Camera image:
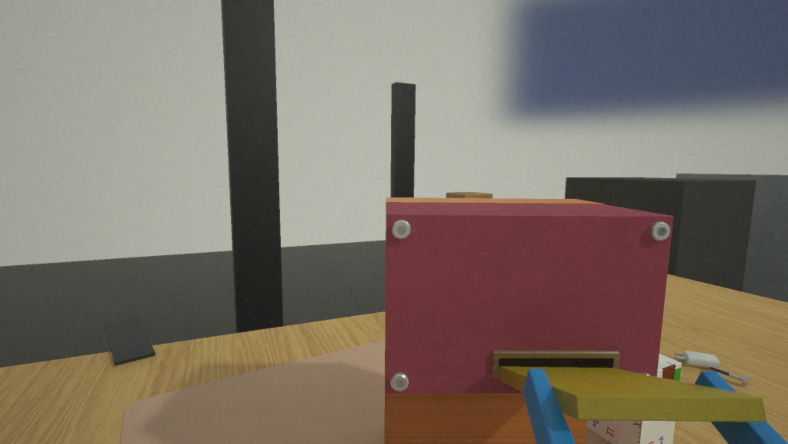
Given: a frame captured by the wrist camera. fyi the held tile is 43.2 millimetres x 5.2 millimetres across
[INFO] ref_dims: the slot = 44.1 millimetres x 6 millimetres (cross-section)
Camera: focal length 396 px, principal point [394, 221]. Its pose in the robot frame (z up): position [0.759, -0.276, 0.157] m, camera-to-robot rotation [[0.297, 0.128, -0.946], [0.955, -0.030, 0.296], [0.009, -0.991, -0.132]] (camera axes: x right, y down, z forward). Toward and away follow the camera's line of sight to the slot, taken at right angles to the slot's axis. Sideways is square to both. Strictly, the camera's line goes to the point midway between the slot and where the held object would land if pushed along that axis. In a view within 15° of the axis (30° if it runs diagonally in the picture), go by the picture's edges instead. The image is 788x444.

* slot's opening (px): [556, 365]
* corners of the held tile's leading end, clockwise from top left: [499, 366], [612, 367], [613, 382], [499, 380]
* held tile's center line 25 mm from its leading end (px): [589, 384]
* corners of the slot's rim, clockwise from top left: [498, 357], [614, 358], [612, 372], [498, 372]
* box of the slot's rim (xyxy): [498, 357, 614, 372]
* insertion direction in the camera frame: [-0.02, -0.13, 0.99]
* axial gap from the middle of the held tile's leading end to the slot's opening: 1 mm
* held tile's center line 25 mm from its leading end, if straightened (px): [589, 414]
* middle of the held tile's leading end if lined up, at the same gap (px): [557, 366]
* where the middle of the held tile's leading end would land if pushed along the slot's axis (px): [555, 372]

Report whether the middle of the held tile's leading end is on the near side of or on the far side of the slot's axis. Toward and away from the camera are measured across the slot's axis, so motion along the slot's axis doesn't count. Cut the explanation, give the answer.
far side

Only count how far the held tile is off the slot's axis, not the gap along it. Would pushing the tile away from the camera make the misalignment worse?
Yes

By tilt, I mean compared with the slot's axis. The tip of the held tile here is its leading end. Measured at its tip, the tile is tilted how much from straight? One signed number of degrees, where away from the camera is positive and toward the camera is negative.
+17°

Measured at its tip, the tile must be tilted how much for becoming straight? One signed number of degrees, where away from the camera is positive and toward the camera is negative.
-17°

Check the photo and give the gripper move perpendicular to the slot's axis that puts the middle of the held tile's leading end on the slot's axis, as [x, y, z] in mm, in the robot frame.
[0.1, 0.2, 3.0]

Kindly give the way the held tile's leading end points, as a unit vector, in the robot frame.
[-0.89, 0.26, -0.37]

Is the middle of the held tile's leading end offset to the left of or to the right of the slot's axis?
left

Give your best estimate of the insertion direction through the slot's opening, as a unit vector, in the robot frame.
[-0.96, 0.28, 0.00]

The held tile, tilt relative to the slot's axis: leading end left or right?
left
